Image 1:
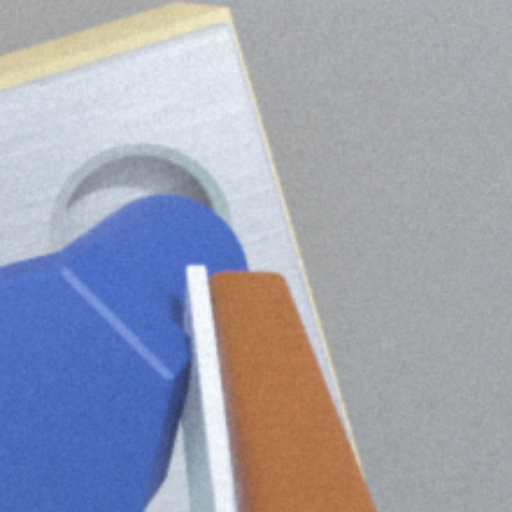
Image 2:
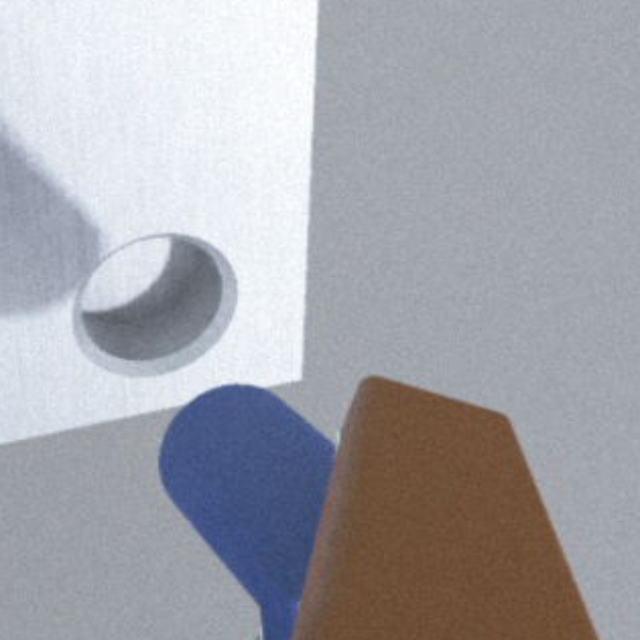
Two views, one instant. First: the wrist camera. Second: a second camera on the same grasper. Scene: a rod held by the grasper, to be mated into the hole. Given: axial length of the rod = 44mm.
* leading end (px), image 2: (230, 454)

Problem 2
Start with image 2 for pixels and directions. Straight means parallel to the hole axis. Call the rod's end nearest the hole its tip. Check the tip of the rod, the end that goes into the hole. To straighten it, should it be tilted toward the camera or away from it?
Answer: Toward the camera

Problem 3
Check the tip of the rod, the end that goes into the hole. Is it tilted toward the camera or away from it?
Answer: Away from it
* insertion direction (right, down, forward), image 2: [-0.40, -0.61, 0.68]

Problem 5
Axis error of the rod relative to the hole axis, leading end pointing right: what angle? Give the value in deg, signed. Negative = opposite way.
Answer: -8

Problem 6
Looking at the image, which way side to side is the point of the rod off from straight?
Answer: Left

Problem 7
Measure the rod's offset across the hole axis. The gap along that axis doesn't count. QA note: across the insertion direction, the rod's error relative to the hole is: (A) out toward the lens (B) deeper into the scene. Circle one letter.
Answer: B
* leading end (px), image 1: (166, 276)
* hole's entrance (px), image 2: (156, 307)
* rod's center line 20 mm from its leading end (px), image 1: (113, 328)
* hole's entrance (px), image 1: (140, 234)
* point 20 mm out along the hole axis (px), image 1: (150, 262)
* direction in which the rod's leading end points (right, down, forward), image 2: [-0.43, -0.34, 0.84]
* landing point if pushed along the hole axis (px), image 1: (150, 234)
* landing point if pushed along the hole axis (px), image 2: (154, 315)
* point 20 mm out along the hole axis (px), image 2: (208, 401)
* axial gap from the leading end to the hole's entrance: 29 mm
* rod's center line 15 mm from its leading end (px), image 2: (280, 504)

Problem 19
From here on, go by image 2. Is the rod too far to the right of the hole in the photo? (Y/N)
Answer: N

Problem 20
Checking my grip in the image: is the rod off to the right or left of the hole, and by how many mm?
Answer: Left, 1 mm
